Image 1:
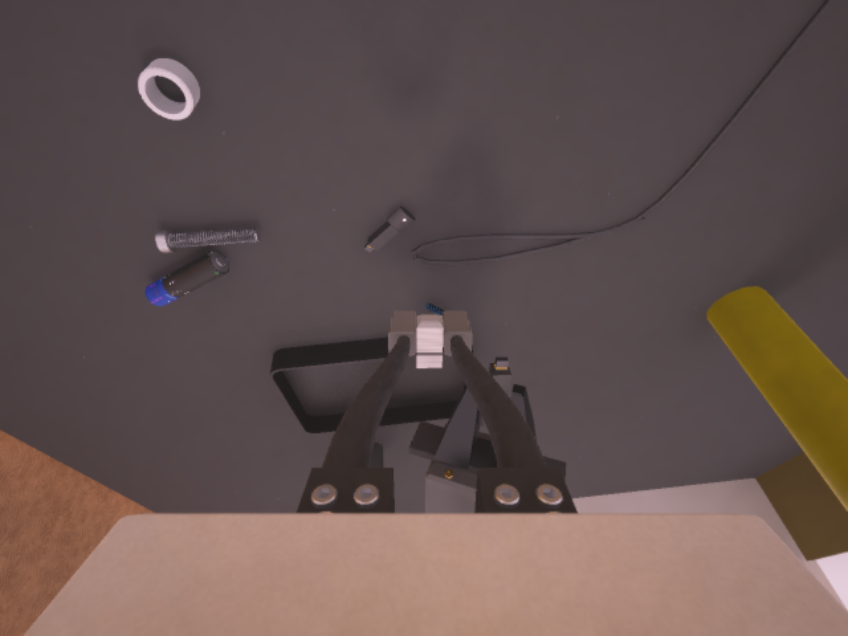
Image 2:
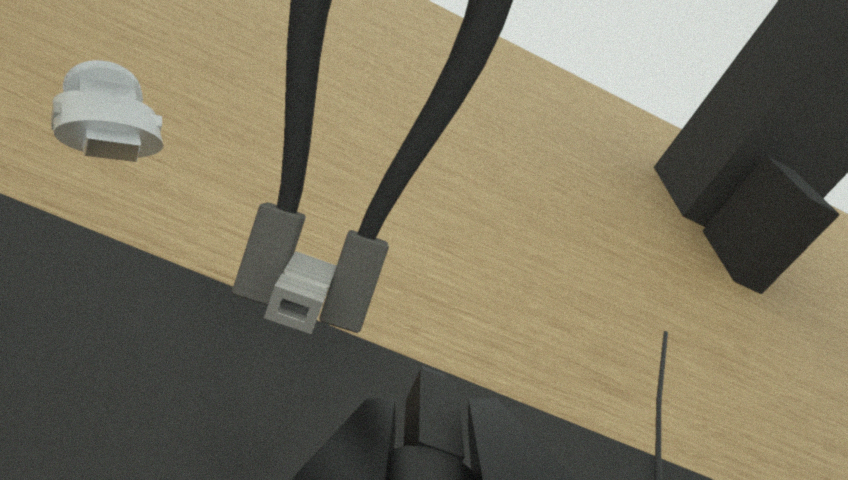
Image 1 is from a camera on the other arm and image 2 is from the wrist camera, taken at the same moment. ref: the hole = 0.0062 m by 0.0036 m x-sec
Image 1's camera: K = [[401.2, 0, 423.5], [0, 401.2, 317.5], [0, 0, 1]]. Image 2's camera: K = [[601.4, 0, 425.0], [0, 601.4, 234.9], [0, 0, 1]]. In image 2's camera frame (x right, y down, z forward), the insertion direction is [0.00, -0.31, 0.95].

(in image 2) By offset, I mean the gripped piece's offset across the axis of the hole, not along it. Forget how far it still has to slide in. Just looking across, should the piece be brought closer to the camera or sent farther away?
closer
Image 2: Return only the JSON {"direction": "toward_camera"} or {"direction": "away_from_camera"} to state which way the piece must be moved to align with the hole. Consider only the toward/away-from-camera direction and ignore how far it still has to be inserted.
{"direction": "toward_camera"}
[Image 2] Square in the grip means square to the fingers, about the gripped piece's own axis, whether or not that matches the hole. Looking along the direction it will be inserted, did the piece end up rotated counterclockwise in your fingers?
No
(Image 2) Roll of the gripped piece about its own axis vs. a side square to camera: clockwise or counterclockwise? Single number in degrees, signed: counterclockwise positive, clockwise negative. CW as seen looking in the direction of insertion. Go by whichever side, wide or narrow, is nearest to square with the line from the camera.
-23
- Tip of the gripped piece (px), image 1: x=502, y=359
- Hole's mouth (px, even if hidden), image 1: x=429, y=361
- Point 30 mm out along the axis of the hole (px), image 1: x=428, y=407
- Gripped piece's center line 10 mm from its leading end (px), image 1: x=499, y=374
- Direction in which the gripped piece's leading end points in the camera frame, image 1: [0.01, -0.81, -0.59]
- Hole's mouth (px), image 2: x=293, y=310
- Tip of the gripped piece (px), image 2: x=431, y=375
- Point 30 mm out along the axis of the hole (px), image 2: x=256, y=386
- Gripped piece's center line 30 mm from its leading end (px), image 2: x=432, y=466
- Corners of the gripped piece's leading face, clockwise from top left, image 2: x=422, y=366, x=445, y=374, x=440, y=384, x=417, y=376
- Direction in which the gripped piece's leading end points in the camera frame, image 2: [0.00, -0.31, 0.95]
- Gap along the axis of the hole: 2.0 mm
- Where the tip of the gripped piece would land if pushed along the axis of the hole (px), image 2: x=431, y=370
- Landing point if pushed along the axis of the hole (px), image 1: x=502, y=355
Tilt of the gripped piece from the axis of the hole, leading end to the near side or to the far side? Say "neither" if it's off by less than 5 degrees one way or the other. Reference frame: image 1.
neither
